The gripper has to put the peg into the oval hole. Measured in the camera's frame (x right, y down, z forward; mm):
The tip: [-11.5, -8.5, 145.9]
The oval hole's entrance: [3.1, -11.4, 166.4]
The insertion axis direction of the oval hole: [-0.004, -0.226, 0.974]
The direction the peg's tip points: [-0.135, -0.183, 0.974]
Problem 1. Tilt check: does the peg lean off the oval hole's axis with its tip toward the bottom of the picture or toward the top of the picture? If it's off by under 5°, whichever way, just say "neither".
neither

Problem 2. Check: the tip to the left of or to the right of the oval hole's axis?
left

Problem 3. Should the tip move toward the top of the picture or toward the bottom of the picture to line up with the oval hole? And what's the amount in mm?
down, 2 mm

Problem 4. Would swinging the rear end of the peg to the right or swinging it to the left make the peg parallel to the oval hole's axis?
left
